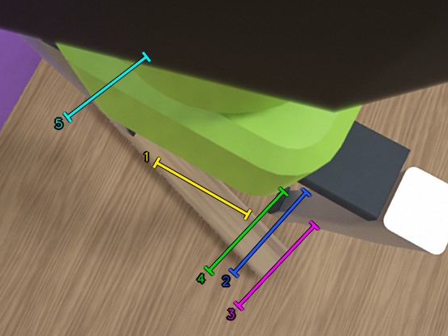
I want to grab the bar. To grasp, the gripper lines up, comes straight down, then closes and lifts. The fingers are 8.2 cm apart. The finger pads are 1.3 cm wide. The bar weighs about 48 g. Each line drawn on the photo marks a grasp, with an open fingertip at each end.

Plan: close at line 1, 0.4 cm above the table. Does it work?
No
